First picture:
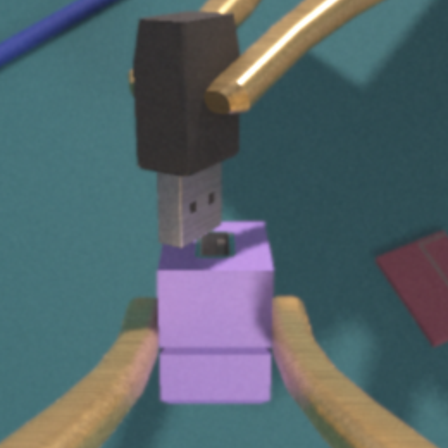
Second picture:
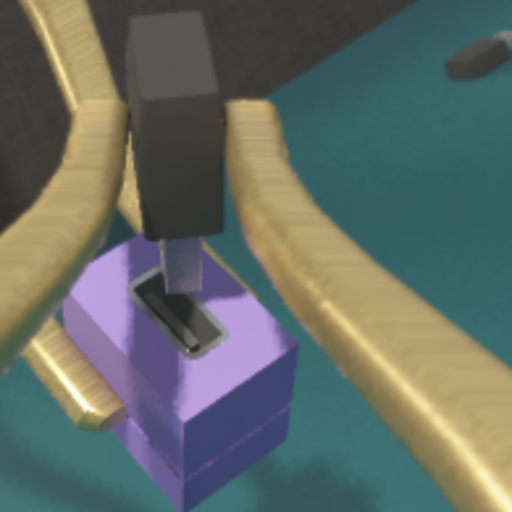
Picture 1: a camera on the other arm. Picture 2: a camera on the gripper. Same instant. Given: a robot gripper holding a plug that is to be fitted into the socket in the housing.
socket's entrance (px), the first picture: (215, 244)
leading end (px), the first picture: (190, 234)
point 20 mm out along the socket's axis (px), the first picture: (215, 124)
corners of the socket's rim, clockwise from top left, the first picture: (201, 233), (229, 233), (230, 256), (200, 256)
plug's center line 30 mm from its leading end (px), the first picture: (188, 40)
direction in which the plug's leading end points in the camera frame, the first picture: [0.00, 0.91, 0.42]
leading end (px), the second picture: (178, 256)
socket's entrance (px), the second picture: (176, 311)
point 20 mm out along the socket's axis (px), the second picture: (177, 206)
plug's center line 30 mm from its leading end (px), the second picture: (173, 77)
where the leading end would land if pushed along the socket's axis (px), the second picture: (178, 272)
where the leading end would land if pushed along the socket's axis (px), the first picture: (191, 253)
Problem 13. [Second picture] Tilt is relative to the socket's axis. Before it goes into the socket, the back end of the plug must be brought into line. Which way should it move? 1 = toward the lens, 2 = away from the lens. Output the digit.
1
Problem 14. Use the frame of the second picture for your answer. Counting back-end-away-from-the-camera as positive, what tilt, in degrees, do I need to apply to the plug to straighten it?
-2 degrees
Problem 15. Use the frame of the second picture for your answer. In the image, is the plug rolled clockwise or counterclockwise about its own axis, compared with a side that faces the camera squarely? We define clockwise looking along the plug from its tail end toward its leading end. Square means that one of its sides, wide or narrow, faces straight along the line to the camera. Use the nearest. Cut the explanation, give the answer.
counterclockwise
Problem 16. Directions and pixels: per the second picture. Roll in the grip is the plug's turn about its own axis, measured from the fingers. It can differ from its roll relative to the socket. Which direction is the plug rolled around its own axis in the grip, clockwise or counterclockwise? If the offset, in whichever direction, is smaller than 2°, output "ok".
counterclockwise
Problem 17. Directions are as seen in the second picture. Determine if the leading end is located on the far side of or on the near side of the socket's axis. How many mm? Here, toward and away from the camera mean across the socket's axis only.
far side, 6.1 mm
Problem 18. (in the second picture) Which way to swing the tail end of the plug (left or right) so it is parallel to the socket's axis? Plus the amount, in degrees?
right, 2°
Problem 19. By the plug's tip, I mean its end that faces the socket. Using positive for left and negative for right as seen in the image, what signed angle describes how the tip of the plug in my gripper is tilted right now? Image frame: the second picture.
-2°
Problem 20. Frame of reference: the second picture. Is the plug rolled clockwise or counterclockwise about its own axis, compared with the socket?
clockwise
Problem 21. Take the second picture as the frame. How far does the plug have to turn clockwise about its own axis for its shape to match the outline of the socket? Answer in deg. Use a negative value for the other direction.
-31
